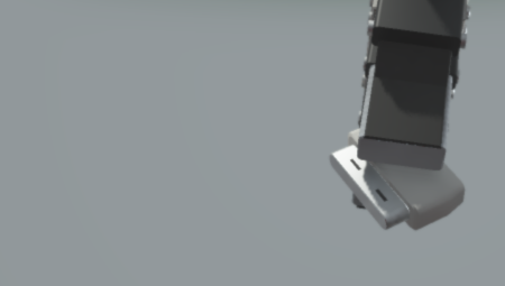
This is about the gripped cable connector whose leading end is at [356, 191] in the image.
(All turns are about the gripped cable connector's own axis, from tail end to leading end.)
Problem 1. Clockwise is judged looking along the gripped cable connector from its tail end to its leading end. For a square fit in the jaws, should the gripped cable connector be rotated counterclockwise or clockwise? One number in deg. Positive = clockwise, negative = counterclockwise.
-6
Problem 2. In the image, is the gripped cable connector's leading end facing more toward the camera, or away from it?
toward
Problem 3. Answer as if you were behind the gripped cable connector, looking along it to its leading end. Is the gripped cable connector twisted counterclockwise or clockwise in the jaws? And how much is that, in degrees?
6° clockwise
